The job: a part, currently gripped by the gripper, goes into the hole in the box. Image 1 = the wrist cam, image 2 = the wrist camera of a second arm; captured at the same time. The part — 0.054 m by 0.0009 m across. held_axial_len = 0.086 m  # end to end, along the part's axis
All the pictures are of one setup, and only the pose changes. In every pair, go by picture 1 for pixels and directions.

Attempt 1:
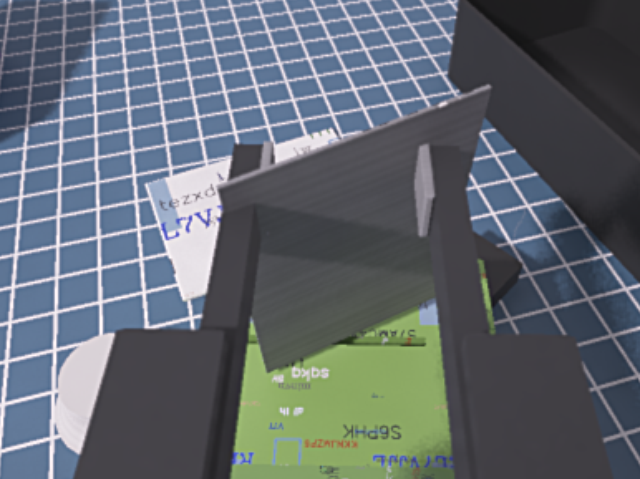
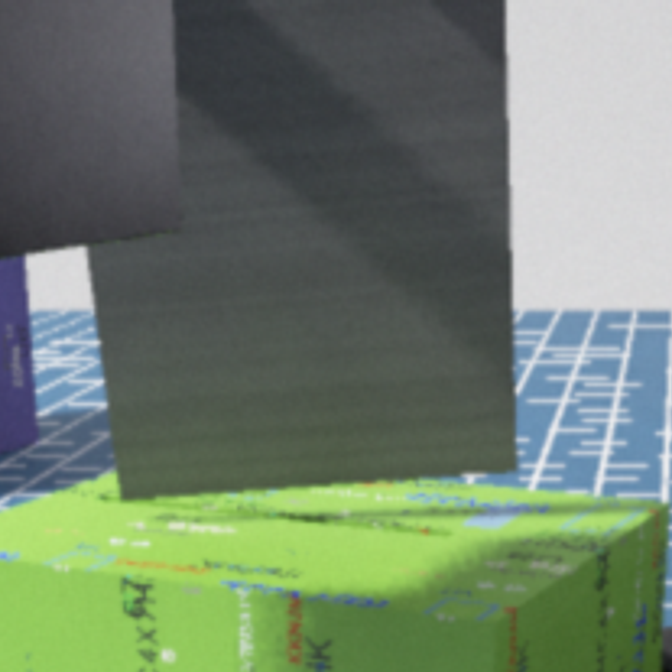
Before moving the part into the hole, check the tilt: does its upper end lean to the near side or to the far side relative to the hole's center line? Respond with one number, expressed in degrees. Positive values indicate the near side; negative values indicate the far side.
7

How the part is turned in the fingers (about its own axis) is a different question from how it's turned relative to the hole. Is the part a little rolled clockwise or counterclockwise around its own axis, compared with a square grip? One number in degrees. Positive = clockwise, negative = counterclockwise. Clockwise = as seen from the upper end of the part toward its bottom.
-26

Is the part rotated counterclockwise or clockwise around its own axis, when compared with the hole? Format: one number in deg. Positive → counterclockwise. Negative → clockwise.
26
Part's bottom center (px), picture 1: [356, 331]
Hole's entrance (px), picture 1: [327, 340]
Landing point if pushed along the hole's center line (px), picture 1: [355, 340]

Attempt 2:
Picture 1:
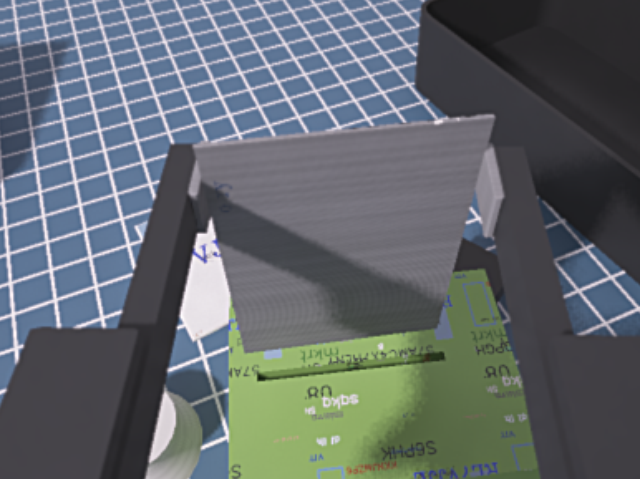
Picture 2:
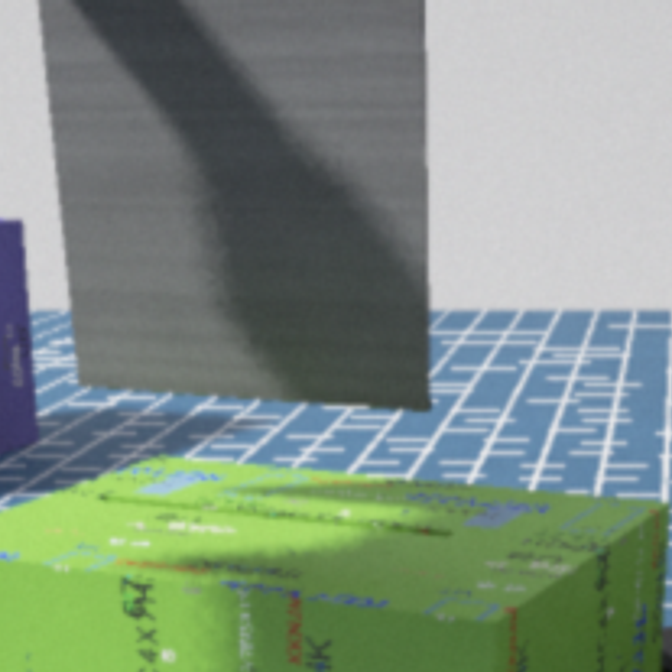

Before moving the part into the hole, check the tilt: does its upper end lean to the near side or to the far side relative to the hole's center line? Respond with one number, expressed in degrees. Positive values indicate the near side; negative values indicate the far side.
5

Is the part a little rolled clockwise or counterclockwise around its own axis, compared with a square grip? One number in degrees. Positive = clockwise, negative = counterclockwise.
-9

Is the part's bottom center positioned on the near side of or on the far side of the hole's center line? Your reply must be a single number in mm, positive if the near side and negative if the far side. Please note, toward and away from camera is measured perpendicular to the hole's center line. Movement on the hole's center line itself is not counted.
0.3

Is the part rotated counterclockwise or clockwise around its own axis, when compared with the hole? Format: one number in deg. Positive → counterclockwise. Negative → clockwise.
1
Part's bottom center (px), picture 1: [341, 339]
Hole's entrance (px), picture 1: [351, 366]
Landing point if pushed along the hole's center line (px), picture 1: [342, 367]

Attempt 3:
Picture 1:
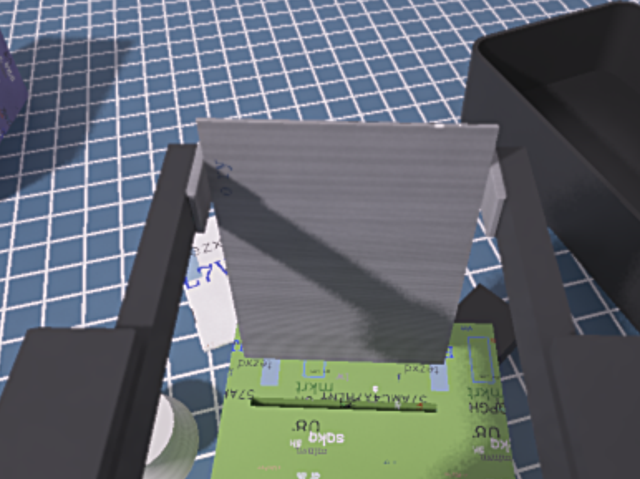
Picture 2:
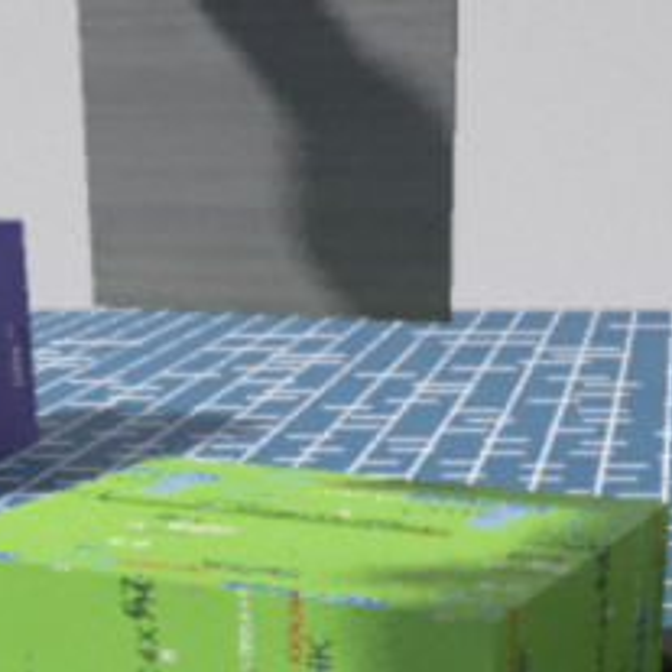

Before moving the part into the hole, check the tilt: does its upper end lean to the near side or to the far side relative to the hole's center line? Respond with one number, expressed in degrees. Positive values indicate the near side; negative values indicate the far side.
0

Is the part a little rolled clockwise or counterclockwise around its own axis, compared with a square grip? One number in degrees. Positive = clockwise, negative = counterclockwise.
1

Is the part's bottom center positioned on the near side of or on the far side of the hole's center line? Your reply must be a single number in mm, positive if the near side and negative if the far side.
0.0

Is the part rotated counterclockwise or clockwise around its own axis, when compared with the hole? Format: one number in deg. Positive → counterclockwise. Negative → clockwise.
0
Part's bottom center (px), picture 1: [343, 360]
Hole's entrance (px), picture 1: [343, 404]
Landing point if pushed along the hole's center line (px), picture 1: [343, 404]
